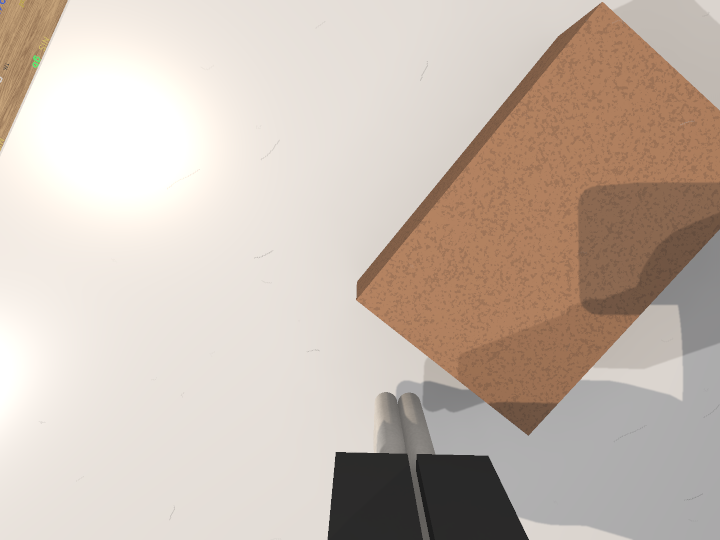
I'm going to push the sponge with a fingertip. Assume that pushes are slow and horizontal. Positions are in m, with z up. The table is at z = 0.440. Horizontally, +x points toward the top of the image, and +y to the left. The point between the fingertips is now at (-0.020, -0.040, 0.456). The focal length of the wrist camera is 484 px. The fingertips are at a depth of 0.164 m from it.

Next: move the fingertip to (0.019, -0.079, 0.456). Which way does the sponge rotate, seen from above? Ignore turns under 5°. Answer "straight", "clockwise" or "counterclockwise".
counterclockwise

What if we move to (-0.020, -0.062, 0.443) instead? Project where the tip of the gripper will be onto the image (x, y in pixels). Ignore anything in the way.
(454, 405)

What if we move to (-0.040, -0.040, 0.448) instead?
(394, 464)

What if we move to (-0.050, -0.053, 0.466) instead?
(439, 521)

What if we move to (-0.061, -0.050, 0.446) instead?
(422, 512)

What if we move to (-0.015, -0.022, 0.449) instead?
(344, 399)

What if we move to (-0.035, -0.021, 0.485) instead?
(338, 518)
